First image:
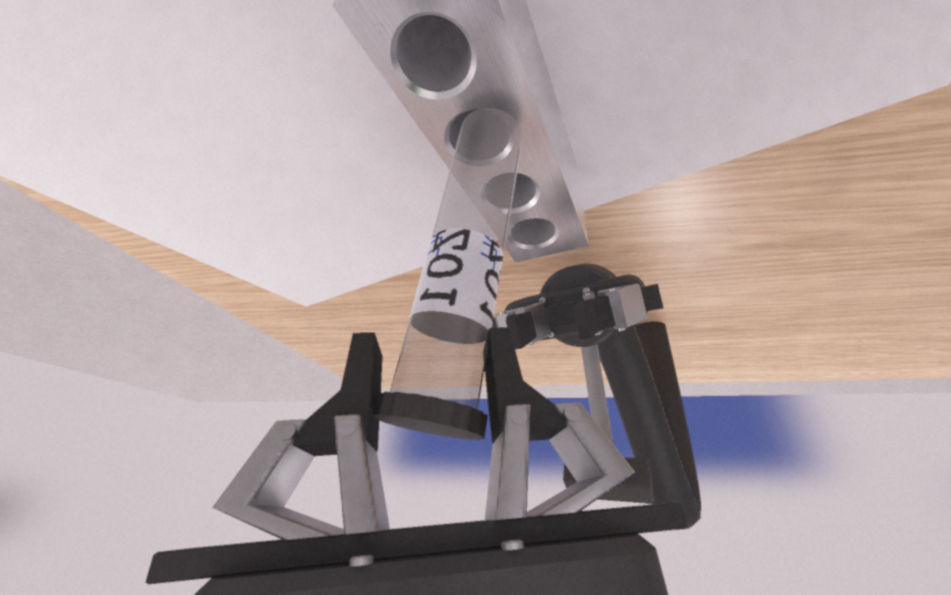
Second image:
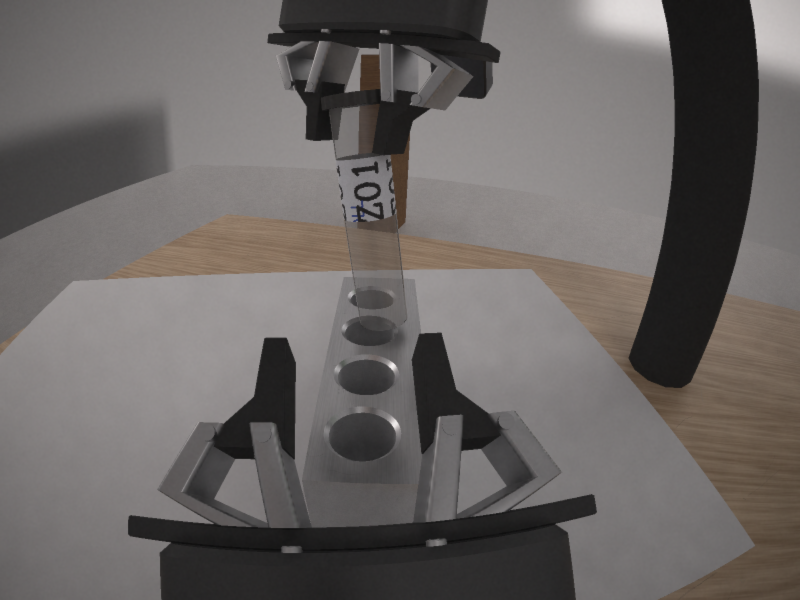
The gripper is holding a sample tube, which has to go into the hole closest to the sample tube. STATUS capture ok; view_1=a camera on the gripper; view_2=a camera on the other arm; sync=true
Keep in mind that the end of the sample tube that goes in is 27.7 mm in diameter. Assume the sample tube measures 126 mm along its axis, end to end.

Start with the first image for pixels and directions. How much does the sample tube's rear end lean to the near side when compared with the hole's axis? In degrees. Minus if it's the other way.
-1

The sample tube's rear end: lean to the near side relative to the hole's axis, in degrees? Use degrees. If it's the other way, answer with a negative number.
-1

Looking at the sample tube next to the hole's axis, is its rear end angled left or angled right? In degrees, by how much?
Left, 9°

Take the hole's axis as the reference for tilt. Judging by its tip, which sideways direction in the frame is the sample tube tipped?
Right

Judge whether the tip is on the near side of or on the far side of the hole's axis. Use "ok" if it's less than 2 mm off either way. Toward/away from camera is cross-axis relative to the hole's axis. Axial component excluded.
Near side

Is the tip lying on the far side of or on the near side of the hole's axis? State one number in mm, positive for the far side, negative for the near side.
-6.8
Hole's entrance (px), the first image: (479,139)
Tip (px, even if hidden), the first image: (491,134)
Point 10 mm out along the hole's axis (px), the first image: (478,155)
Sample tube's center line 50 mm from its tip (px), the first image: (472,224)
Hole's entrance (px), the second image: (369,330)
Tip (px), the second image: (383,320)
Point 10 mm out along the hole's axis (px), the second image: (369,315)
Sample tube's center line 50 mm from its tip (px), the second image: (373,237)
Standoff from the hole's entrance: 4.7 mm
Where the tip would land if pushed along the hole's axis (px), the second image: (383,326)
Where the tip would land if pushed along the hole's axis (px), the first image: (491,127)
